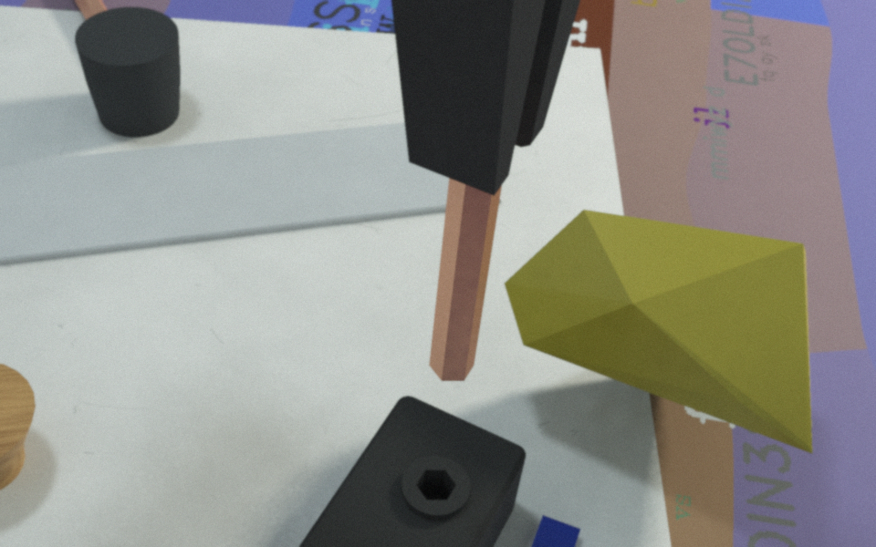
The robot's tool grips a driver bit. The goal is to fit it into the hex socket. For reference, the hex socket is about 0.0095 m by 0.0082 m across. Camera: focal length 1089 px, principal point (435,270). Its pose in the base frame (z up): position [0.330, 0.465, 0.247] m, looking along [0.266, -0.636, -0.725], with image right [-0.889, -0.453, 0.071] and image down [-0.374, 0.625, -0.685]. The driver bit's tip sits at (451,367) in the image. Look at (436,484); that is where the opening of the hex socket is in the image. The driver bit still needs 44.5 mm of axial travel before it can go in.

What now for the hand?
It's lined up and straight, so guide it straight in.

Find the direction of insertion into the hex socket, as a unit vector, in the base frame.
[0.00, 0.00, -1.00]

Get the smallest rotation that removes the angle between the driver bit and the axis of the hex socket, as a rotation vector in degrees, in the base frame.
[0, 0, 0]

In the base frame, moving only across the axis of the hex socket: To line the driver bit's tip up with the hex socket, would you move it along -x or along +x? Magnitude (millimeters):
0.1 mm -x

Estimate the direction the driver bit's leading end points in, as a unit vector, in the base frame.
[0.00, 0.00, -1.00]
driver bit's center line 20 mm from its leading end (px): (459,302)
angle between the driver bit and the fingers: 0°
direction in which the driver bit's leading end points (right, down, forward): [-0.07, 0.68, 0.73]
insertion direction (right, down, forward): [-0.07, 0.69, 0.72]
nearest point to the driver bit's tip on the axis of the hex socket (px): (451,367)
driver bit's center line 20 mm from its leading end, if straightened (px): (459,302)
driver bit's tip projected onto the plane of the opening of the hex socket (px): (435,484)
